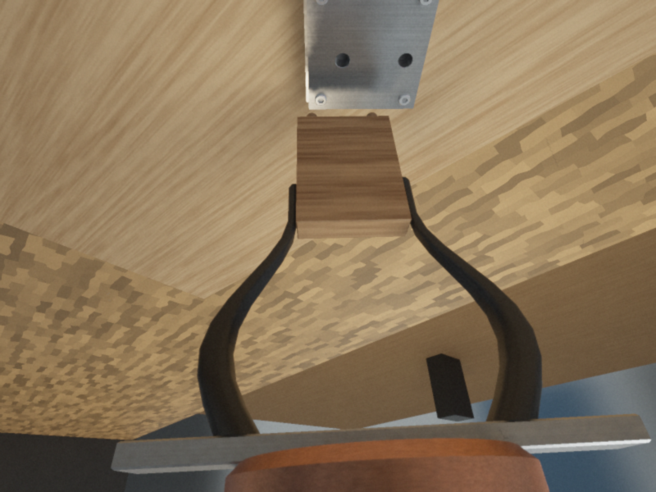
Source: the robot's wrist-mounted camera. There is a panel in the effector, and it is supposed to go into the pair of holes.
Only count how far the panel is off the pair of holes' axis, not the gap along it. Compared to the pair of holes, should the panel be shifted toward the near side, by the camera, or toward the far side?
Toward the near side, 15.9 mm.

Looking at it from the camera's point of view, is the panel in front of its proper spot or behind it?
behind

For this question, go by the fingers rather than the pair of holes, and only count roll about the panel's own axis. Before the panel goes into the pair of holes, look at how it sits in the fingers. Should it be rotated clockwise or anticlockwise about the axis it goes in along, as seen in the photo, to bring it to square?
It should be rotated anticlockwise.

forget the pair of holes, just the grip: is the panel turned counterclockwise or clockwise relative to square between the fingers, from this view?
clockwise

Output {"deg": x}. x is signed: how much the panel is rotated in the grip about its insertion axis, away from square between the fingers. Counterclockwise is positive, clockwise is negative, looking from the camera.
{"deg": -4}

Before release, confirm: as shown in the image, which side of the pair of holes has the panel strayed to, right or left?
Left
